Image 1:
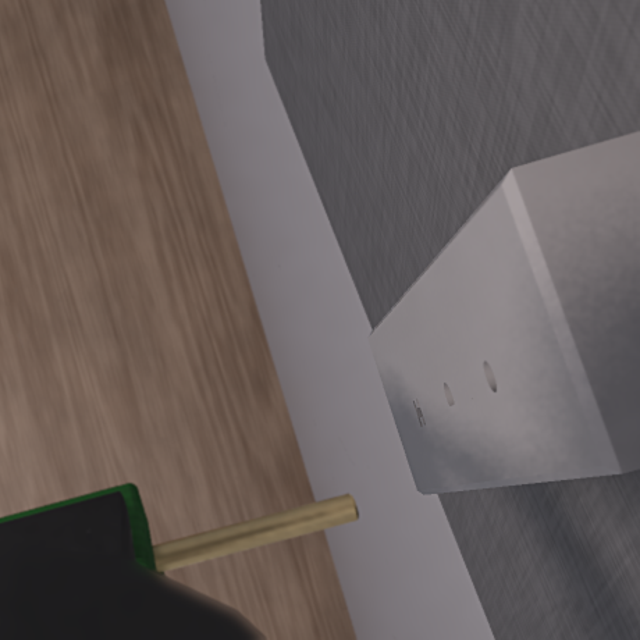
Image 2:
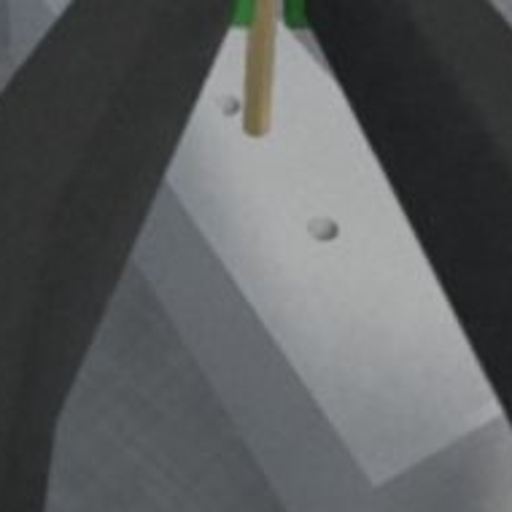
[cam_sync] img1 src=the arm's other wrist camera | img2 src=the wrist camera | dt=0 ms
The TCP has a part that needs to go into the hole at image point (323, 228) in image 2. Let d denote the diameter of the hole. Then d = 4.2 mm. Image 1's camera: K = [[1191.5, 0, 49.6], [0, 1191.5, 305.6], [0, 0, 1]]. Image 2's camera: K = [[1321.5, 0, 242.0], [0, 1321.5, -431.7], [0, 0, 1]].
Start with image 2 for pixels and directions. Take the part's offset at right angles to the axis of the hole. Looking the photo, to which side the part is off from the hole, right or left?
Left
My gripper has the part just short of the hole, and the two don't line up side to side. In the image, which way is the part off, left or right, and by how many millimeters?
Left, 9.6 mm
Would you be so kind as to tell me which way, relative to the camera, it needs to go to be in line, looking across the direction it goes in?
Away from the camera
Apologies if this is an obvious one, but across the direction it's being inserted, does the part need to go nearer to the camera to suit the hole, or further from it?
further
